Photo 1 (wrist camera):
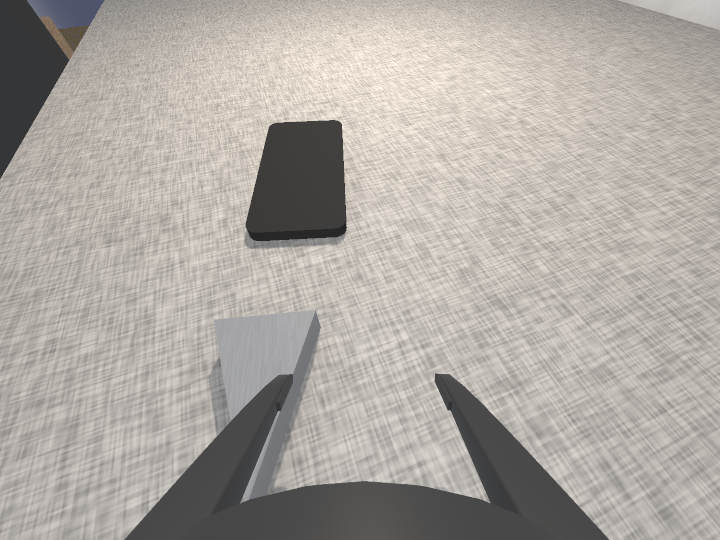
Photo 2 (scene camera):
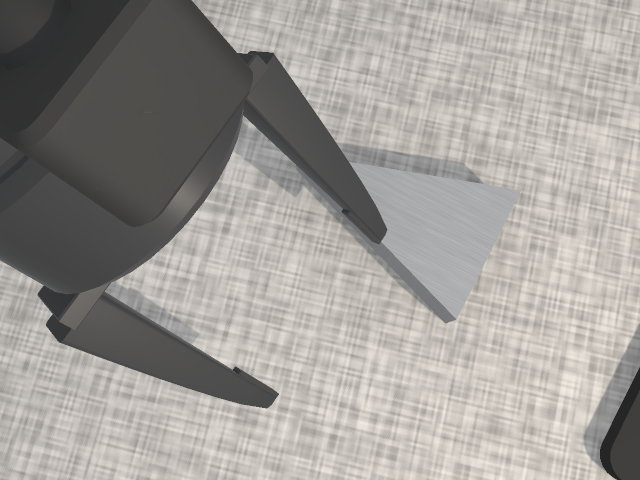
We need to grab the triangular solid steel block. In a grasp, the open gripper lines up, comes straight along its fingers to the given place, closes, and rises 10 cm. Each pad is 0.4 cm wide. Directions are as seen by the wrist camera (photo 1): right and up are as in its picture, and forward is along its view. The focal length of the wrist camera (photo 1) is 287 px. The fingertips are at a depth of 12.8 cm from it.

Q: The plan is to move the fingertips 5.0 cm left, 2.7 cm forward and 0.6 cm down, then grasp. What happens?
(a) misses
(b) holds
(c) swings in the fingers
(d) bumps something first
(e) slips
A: b
